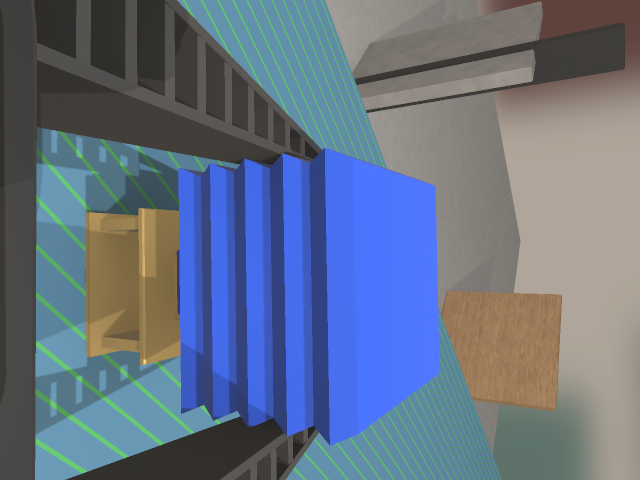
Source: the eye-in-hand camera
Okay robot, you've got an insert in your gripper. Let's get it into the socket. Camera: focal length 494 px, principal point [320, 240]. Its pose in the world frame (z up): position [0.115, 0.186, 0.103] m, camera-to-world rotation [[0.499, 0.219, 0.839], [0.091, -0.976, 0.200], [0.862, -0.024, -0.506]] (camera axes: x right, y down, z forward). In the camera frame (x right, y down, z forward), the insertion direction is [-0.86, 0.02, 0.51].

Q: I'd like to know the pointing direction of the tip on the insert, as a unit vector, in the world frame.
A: [0.00, 0.00, -1.00]
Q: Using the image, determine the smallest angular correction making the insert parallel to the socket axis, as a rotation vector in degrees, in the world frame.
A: [0, 0, 0]
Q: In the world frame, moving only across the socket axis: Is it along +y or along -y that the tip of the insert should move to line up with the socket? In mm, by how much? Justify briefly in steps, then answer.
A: Move down in the image ≈ 0.9 mm, along [0.13, -0.99, 0.00]
Move farther from the camera ≈ 1.8 mm, along [0.99, 0.13, 0.00]
y: 0.9 × -0.99 + 1.8 × 0.13 = -0.7 mm
Answer: -y, 0.7 mm
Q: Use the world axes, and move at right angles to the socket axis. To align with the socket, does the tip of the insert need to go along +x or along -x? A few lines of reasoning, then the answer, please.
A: Move down in the image ≈ 0.9 mm, along [0.13, -0.99, 0.00]
Move farther from the camera ≈ 1.8 mm, along [0.99, 0.13, 0.00]
x: 0.9 × 0.13 + 1.8 × 0.99 = 1.9 mm
Answer: +x
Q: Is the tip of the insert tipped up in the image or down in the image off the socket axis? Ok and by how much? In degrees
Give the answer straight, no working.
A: 0°
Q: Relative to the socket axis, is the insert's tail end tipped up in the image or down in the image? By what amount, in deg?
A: 0°
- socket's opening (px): [192, 284]
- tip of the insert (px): [192, 280]
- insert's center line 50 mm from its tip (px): [356, 284]
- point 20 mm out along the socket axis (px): [248, 285]
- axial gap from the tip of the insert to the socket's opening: 1.9 mm
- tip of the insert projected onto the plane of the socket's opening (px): [187, 280]
